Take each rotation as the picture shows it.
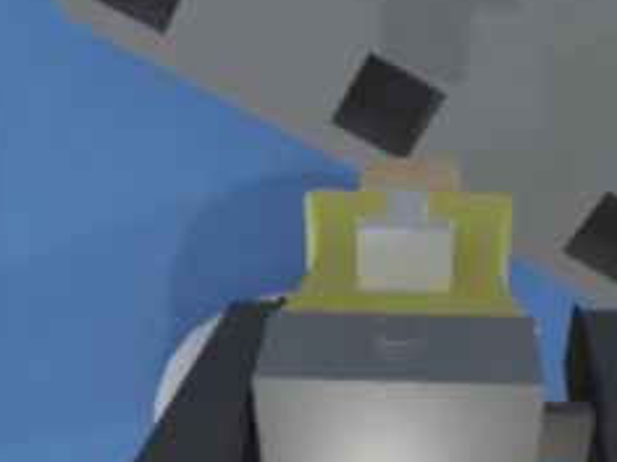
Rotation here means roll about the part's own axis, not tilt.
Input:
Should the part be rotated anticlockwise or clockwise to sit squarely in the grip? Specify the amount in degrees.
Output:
0°
